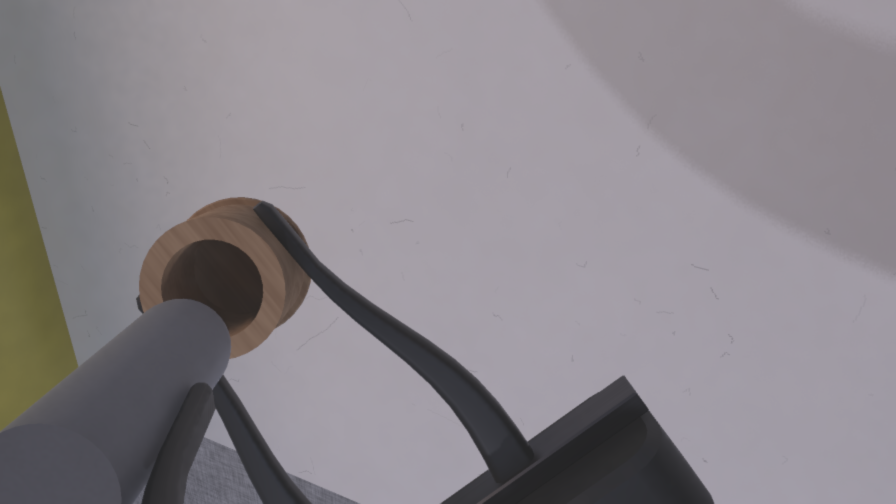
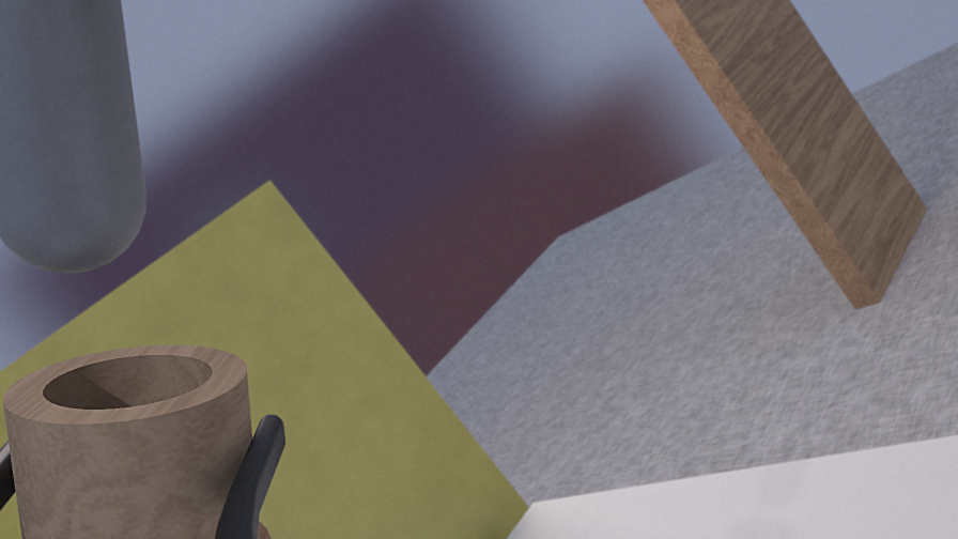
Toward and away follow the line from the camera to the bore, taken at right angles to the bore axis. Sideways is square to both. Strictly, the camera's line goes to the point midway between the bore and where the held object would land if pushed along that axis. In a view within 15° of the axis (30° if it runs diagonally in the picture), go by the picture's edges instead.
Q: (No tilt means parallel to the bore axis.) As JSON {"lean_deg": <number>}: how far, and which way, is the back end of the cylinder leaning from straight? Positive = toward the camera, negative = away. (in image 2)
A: {"lean_deg": 2}

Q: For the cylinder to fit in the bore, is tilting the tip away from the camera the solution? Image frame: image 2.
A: No

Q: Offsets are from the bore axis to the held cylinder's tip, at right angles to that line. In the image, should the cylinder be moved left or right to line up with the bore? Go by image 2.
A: Right

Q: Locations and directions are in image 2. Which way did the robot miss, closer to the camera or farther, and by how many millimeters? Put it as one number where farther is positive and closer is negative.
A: -3 mm

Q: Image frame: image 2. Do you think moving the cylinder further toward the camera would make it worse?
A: Yes

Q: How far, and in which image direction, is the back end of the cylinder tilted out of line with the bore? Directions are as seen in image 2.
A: 2° to the left

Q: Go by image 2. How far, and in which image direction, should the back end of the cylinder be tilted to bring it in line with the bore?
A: 2° to the right

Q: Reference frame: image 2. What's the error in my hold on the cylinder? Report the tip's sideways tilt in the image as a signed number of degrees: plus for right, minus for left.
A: 2°
